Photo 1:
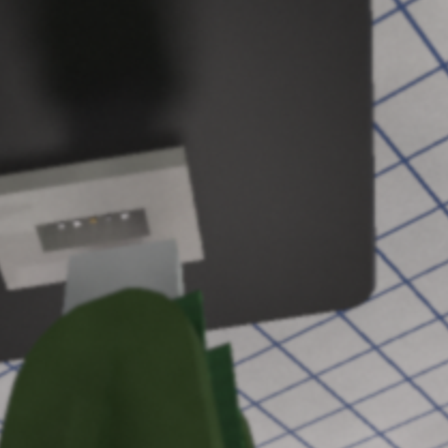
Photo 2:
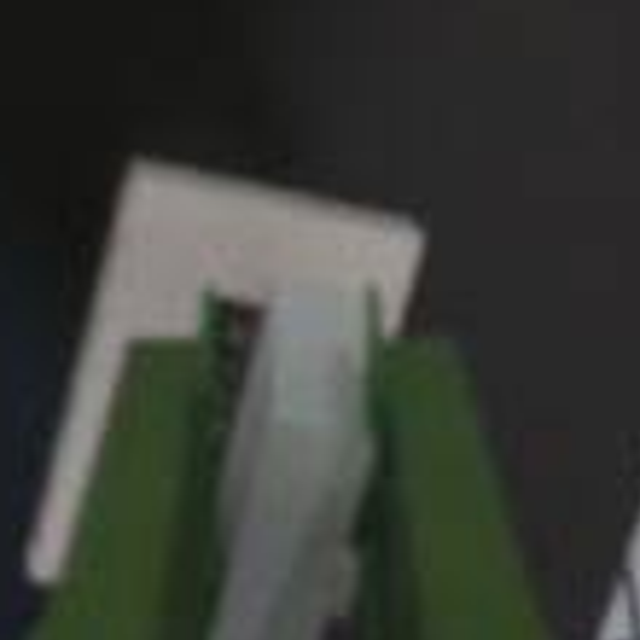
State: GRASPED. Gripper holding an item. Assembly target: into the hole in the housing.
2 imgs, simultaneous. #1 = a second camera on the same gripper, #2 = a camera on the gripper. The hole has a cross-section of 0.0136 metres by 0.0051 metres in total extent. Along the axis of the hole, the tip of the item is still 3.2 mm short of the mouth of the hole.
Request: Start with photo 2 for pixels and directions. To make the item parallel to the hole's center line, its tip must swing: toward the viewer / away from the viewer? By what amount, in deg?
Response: 3° toward
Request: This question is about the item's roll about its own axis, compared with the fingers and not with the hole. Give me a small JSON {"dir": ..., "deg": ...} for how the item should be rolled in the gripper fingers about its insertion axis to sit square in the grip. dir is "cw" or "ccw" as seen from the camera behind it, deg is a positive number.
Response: {"dir": "ccw", "deg": 14}
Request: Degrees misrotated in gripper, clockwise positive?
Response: +14°
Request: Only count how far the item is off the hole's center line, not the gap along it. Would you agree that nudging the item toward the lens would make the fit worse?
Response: Yes
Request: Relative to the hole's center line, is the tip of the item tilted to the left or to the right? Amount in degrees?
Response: 8° right
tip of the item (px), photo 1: (125, 259)
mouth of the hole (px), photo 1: (93, 230)
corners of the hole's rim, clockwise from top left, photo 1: (34, 225), (144, 207), (150, 235), (43, 252)
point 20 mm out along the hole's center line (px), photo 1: (96, 384)
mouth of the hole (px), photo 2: (224, 410)
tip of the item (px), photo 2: (285, 384)
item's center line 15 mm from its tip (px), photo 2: (285, 494)
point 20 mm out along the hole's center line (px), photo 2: (276, 564)
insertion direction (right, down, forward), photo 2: [-0.15, -0.34, 0.93]
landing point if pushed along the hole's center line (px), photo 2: (277, 363)
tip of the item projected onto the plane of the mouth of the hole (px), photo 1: (124, 238)
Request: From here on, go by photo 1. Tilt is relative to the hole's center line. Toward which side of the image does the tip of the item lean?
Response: Right
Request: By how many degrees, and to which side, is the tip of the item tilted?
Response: 3° to the right
